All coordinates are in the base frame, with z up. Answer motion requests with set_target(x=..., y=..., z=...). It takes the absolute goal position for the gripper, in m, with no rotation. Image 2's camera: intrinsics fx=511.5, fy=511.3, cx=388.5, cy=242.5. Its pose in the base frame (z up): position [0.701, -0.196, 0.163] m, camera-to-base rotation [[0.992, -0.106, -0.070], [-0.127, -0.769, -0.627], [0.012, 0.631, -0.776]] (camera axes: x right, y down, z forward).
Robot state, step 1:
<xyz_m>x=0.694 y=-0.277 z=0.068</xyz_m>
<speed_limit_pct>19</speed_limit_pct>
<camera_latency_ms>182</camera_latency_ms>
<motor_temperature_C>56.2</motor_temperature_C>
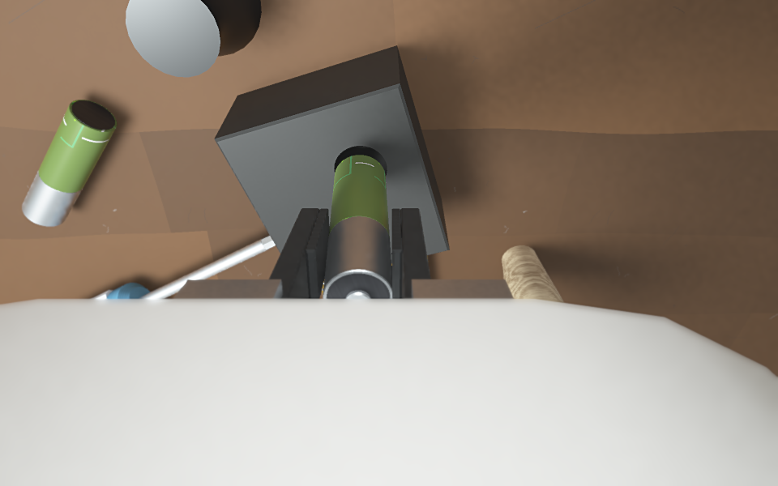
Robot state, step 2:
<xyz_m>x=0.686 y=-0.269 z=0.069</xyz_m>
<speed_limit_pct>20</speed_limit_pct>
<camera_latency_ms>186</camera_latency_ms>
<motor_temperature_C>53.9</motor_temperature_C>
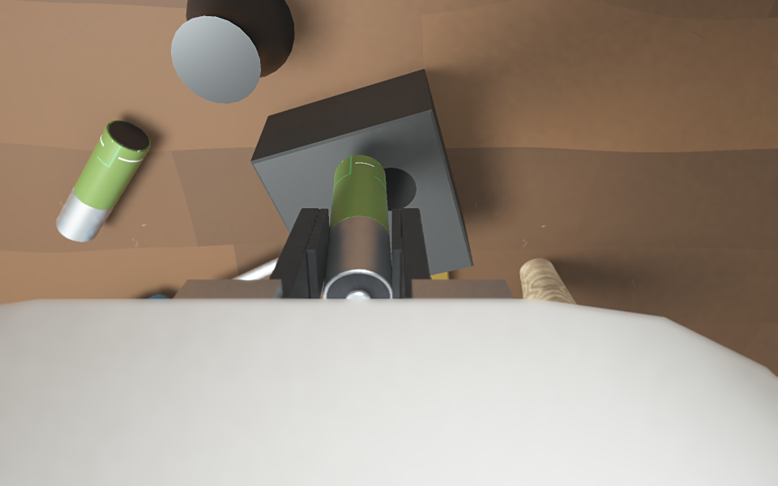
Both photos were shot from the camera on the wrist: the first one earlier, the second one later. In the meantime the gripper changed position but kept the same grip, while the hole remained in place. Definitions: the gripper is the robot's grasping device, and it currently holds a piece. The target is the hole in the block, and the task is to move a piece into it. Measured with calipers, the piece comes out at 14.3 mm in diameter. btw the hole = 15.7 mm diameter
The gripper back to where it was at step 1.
set_target(x=0.694, y=-0.277, z=0.068)

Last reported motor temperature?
53.9 C
